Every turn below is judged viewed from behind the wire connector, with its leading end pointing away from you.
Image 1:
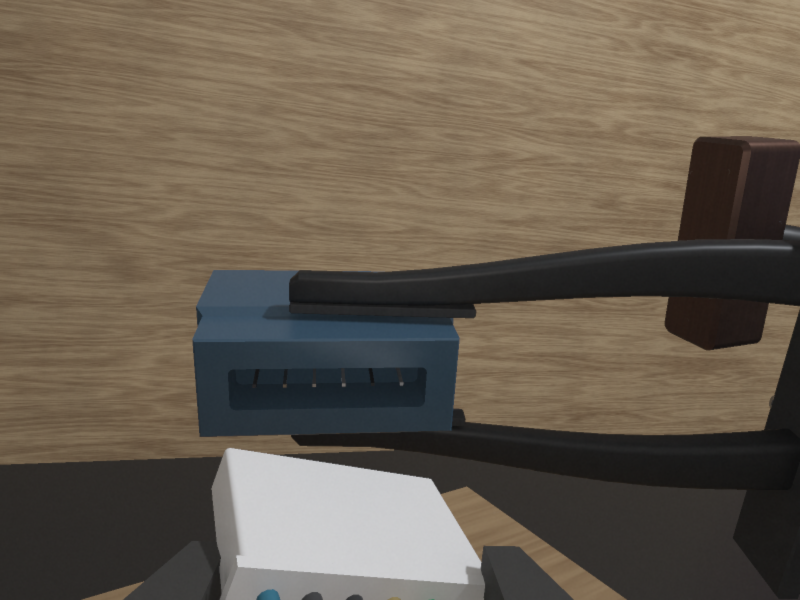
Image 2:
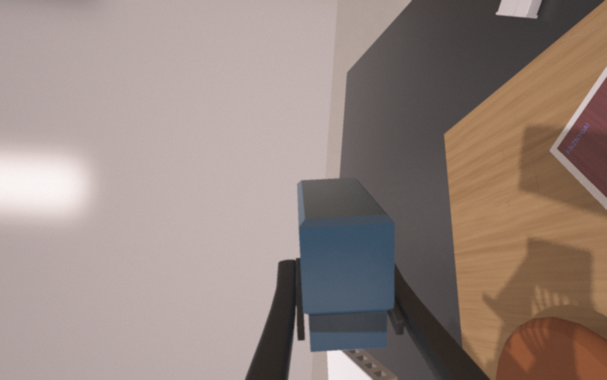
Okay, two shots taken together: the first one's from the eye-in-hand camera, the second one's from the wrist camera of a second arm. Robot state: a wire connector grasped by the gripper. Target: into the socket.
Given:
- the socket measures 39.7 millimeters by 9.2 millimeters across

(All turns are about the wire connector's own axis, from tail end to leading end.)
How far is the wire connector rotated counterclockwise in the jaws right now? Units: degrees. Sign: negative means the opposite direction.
-19
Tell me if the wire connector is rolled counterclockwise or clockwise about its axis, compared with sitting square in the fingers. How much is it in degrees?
Clockwise, 19°
